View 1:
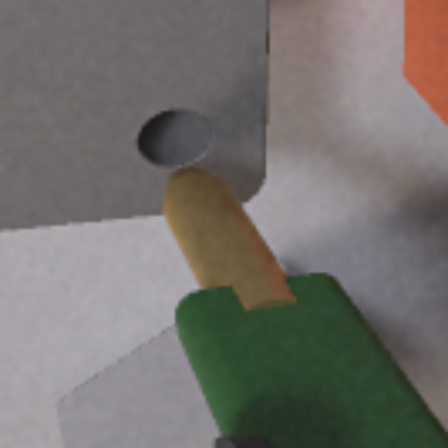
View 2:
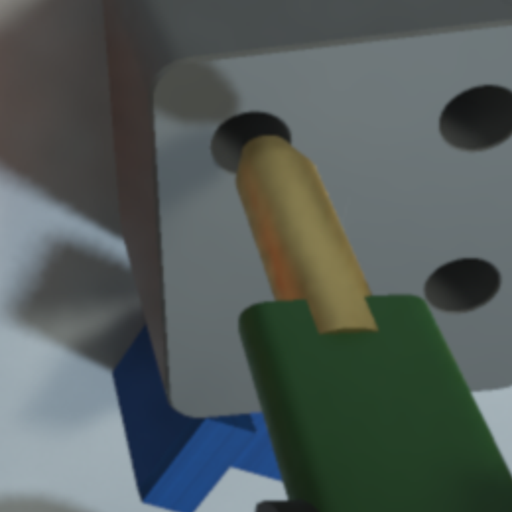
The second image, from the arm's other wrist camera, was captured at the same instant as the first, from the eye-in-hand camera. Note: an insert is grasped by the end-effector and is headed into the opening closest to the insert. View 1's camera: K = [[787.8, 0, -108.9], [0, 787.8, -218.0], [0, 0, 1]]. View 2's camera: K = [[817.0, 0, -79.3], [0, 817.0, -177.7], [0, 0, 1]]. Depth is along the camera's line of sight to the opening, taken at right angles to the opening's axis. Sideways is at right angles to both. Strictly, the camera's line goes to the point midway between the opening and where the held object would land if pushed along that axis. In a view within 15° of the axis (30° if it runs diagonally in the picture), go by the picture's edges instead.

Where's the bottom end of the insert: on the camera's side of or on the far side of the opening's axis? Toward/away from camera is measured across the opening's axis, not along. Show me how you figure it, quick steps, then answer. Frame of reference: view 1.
View 1: tip at (187, 185), opening at (175, 139)
View 2: tip at (265, 150), opening at (250, 144)
Let g be the gap along the axis, d the offset away from view 1's camera, and s the offset to the right in view 1
s ≈ -0.9 mm
In view 1 it looks 5.0 mm out along the axis: 0.74 g + 0.68 d = 5.0
In view 2 it looks 1.1 mm out along the axis: 0.71 g - 0.7 d - 0.06 s = 1.1
Solving: g = 4.2 mm, d = 2.8 mm
=> Far side
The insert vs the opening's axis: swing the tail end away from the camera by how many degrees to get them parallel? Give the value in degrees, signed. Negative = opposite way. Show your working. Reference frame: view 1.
If it were straight, the insert would be seen about 50° from end-on
It's seen about 42° from end-on
Its tail end leans 50 - 42 = 8° towards the camera, so its tip points away from the camera
=> 8
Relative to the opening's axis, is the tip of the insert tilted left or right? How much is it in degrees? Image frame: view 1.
Left, 5 deg
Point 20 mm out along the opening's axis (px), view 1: (242, 294)
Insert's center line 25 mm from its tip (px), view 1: (297, 377)
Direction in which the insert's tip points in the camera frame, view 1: [-0.02, -0.18, 0.98]
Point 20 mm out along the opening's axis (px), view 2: (330, 298)
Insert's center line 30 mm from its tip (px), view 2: (392, 476)
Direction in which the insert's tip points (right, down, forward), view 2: [0.03, -0.50, 0.86]
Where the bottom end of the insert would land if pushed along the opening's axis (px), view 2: (250, 124)
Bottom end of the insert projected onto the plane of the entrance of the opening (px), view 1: (175, 157)
